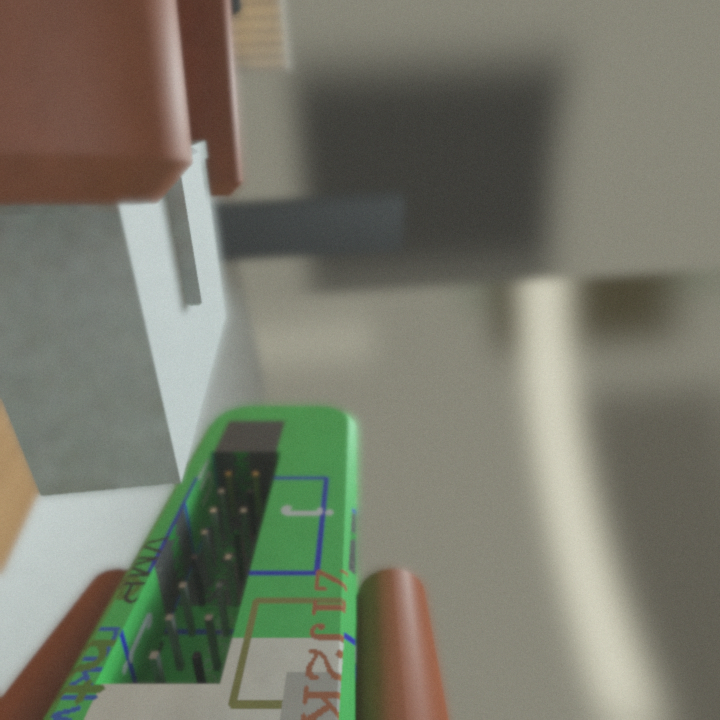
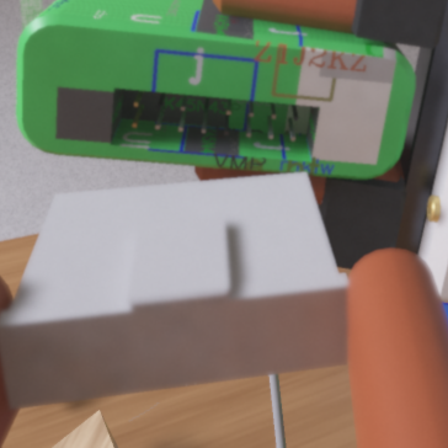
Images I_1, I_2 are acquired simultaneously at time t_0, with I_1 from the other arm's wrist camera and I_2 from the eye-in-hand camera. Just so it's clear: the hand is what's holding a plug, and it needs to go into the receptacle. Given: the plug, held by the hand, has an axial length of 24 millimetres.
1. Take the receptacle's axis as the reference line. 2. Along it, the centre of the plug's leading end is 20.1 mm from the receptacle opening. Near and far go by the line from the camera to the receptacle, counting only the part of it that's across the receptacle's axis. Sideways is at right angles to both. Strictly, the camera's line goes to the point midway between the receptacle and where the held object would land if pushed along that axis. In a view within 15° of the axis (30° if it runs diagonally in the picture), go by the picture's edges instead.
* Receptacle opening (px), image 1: [214, 535]
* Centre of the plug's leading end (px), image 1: [162, 381]
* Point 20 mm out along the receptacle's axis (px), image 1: [192, 393]
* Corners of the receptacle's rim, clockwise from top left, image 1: [211, 451], [281, 451], [220, 684], [95, 684]
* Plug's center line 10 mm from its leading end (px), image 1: [144, 299]
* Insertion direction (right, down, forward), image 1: [0.00, 0.92, 0.40]
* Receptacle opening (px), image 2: [215, 125]
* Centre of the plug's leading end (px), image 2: [186, 213]
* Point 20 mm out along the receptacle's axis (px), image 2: [209, 188]
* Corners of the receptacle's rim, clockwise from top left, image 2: [113, 87], [320, 106], [311, 161], [110, 145]
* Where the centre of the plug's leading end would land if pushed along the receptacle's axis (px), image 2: [196, 146]
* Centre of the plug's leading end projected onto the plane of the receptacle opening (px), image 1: [187, 518]

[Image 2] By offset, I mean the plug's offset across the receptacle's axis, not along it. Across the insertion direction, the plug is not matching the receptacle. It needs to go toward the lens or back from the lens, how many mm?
Toward the lens, 4.5 mm.

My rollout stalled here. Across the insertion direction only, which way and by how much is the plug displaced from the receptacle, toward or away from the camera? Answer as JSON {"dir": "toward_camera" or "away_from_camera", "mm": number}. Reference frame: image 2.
{"dir": "away_from_camera", "mm": 4.5}

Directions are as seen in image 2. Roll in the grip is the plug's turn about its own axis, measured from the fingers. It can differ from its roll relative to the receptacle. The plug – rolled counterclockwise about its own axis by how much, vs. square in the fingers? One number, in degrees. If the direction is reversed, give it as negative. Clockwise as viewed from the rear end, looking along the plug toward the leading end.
-1.9

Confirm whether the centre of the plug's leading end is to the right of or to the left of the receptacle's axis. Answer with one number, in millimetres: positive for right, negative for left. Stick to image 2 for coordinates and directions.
-2.9

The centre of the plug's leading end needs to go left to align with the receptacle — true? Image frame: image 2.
No

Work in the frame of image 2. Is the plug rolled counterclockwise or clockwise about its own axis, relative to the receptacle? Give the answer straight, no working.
Counterclockwise

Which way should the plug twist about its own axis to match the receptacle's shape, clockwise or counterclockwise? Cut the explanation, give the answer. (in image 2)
Clockwise

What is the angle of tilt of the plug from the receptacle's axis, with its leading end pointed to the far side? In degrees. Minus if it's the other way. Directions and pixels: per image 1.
3.9

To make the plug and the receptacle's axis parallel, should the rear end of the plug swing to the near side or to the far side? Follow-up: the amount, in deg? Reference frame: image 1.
3.9° to the far side
